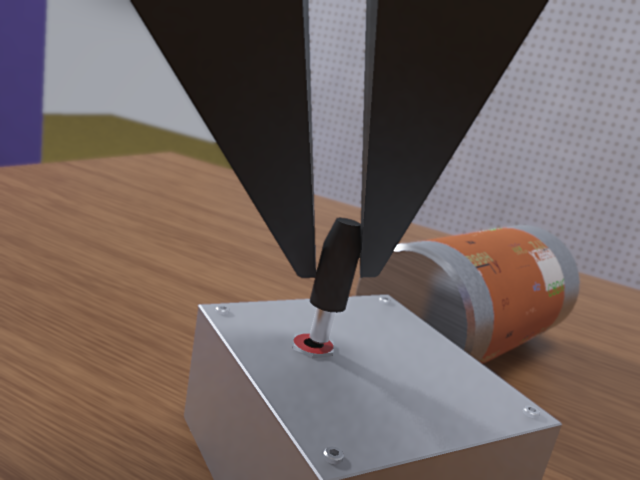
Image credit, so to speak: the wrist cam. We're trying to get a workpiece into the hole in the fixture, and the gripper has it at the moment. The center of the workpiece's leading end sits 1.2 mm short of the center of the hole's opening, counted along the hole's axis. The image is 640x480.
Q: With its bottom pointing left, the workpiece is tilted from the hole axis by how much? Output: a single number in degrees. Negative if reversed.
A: +2
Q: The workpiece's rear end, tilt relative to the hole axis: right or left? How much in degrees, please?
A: Right, 2 degrees
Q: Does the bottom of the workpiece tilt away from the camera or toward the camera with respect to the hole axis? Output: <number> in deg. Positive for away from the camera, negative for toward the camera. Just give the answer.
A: -1
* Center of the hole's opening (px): (313, 343)
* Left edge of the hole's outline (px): (303, 341)
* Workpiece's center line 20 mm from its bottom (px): (335, 273)
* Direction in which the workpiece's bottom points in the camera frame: [-0.22, 0.93, 0.29]
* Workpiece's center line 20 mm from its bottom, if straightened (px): (332, 273)
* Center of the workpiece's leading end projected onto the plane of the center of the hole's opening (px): (317, 344)
